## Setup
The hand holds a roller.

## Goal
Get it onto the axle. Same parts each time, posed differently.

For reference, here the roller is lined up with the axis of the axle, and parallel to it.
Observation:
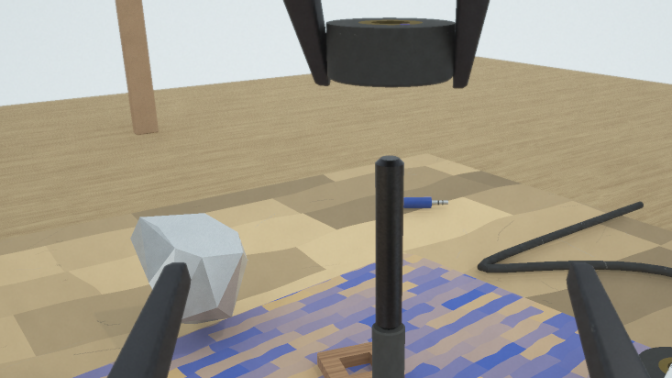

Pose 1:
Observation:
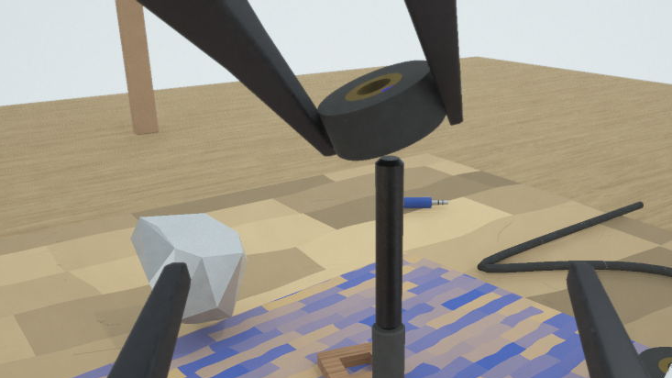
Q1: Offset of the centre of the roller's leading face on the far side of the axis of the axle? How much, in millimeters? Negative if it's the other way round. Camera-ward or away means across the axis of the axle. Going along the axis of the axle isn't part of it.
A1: 5.3
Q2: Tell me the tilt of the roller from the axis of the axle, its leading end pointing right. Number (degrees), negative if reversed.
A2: 21

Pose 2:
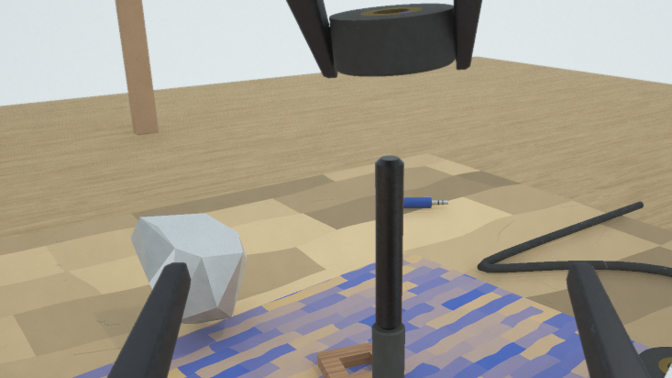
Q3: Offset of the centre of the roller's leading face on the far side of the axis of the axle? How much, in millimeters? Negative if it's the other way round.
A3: 8.4
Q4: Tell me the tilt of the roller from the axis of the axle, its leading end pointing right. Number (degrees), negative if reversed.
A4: 5

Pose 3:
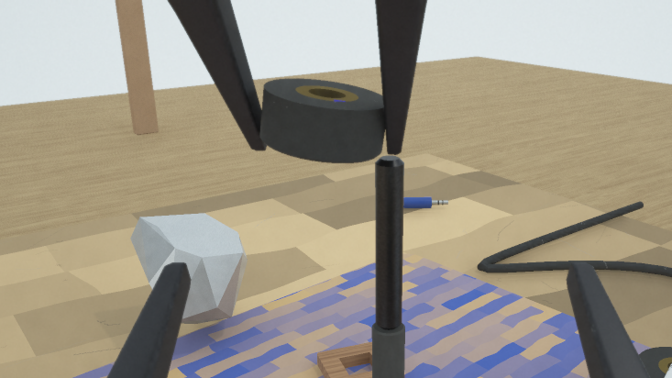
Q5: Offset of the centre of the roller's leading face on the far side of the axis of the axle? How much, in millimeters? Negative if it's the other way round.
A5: -2.0
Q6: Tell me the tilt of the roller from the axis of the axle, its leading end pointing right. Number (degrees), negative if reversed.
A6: -8

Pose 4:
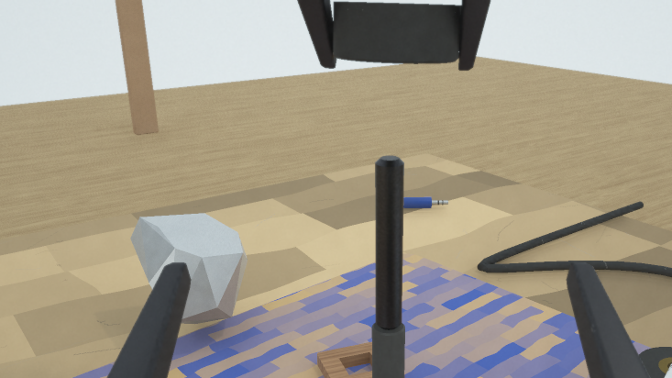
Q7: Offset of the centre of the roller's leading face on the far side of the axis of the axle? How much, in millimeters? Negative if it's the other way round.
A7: 2.3
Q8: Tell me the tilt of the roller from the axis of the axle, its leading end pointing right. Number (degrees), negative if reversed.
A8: -2

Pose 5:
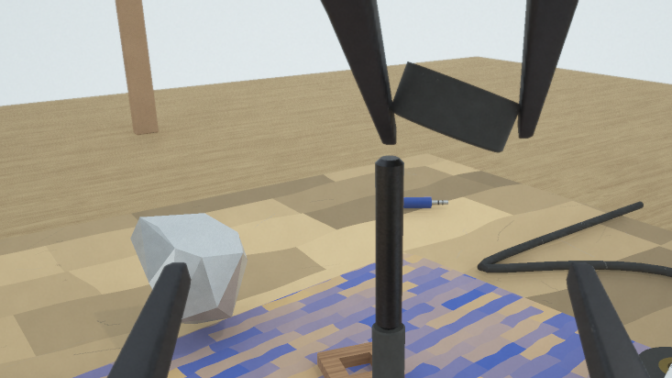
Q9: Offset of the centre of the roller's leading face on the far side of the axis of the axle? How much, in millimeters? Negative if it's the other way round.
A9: 3.6
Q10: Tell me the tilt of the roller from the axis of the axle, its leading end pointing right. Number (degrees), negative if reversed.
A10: -20
